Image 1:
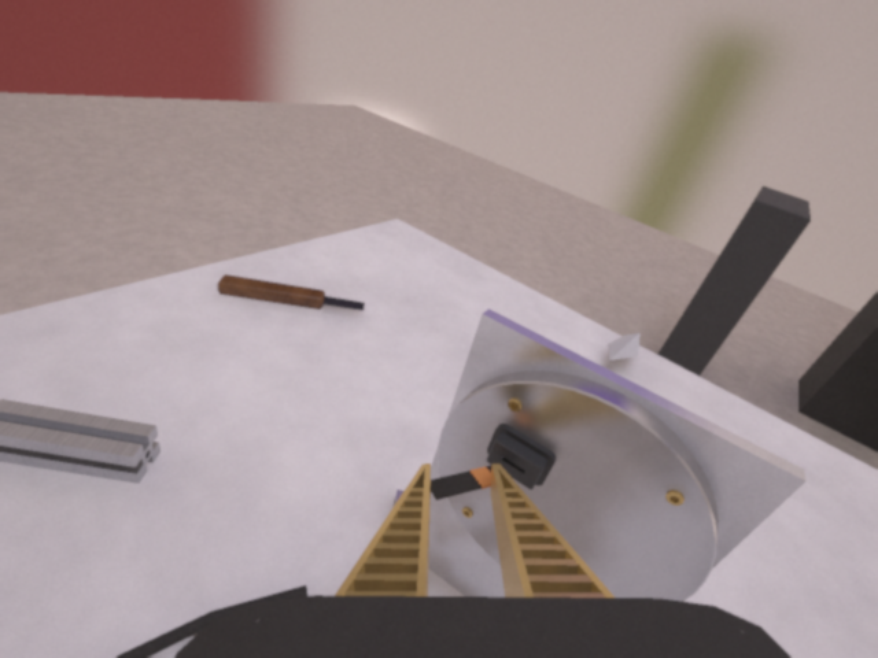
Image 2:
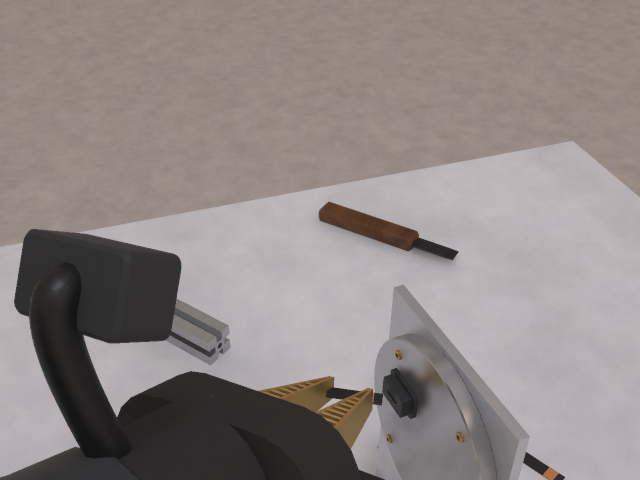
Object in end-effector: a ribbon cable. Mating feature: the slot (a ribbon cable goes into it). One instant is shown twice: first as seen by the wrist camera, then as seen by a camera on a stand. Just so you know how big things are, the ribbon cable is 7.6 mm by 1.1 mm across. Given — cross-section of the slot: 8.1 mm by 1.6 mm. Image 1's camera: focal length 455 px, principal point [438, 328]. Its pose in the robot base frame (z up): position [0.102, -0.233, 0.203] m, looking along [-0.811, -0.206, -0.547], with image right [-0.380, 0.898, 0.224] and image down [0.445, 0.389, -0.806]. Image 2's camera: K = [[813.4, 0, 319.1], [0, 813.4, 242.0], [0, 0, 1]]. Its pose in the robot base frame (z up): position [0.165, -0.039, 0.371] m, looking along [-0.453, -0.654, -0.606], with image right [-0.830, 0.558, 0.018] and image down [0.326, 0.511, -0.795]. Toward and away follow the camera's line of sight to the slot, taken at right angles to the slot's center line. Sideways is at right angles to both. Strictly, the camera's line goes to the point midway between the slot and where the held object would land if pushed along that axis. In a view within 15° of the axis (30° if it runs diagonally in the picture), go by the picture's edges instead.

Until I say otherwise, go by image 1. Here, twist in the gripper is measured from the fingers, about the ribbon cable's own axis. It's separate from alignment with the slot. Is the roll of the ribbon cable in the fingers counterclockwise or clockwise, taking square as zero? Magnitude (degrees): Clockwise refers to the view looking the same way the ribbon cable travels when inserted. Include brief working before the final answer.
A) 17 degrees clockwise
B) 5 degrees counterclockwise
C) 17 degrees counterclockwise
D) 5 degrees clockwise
Across its tip, its midline runs from [495, 465] to [508, 480]
Square in the fingers, that would run from [494, 468] to [509, 477]
So it's rolled about 17° clockwise
=> A

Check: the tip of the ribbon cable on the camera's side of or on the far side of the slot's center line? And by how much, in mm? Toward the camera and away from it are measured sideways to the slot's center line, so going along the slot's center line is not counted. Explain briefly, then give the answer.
Image 1: tip at [501, 473], slot at [513, 465]
Image 2: tip at [382, 399], slot at [391, 397]
Let g be the gap along the axis, d the offset away from image 1's camera, and s the offset to the right in image 1
s ≈ -1.6 mm
In image 1 it looks 3.9 mm out along the axis: 0.72 g + 0.7 d + 0.01 s = 3.9
In image 2 it looks 4.2 mm out along the axis: 0.93 g + 0.31 d - 0.2 s = 4.2
Solving: g = 3.5 mm, d = 2.0 mm
=> Far side, 2.0 mm

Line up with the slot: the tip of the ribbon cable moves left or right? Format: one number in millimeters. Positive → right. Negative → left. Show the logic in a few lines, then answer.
Tip at [501, 473], slot at [513, 465]
Gap along the axis ≈ 3.5 mm
Pushed straight in, it lands at [506, 466]
Its miss has a component of 5.3 px left
Scale that way ≈ 3.25 px/mm
Offset = 5.3 / 3.25 = 1.6 mm
=> 1.6

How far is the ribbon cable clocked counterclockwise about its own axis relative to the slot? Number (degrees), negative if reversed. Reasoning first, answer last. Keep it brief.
Across its tip, its midline runs from [495, 465] to [508, 480]
Matched to the slot, that would run from [495, 463] to [508, 482]
So it's rolled about 12° counterclockwise
=> 12

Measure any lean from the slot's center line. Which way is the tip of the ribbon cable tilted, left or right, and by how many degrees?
Right, 33 degrees
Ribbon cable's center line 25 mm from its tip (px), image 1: [432, 490]
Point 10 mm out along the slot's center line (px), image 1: [500, 485]
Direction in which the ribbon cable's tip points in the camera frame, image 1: [0.88, -0.05, 0.48]
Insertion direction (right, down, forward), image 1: [0.52, -0.38, 0.77]
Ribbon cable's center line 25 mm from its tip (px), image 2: [327, 392]
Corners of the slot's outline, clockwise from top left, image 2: [387, 389], [396, 402], [395, 404], [387, 392]
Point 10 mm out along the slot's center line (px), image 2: [371, 404]
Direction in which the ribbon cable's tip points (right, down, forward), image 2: [0.99, 0.12, -0.09]
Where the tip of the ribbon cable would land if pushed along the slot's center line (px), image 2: [389, 397]
